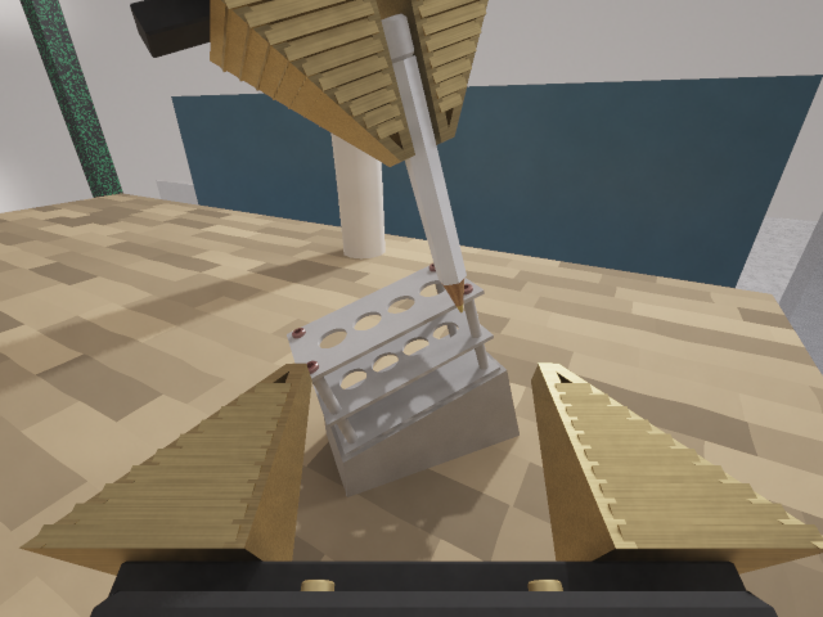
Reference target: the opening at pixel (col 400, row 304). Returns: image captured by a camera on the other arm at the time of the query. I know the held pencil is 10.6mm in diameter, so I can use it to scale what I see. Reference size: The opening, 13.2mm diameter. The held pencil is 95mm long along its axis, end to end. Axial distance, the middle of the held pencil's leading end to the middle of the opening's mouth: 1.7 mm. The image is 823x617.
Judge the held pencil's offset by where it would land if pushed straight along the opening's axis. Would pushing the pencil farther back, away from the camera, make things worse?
No
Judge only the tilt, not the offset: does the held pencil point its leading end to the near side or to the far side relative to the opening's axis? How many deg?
0°
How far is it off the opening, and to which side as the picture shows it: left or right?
23 mm to the right
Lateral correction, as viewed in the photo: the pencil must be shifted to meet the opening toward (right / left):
Left
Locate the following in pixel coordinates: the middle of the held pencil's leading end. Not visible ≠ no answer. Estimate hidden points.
[461, 312]
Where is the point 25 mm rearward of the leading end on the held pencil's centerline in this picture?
[446, 256]
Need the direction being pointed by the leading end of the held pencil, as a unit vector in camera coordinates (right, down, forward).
[0.28, 0.79, 0.55]
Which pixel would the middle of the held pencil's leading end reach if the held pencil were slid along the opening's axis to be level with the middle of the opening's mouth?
[462, 315]
